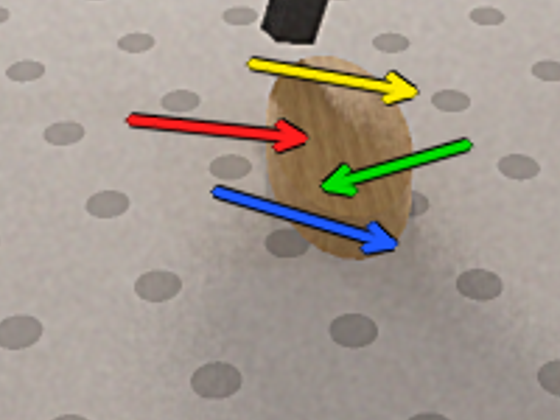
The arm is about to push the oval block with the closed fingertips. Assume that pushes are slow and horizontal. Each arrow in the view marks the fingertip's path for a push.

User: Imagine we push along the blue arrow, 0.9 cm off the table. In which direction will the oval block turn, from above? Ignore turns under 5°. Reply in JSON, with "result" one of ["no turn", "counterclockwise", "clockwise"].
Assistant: {"result": "counterclockwise"}
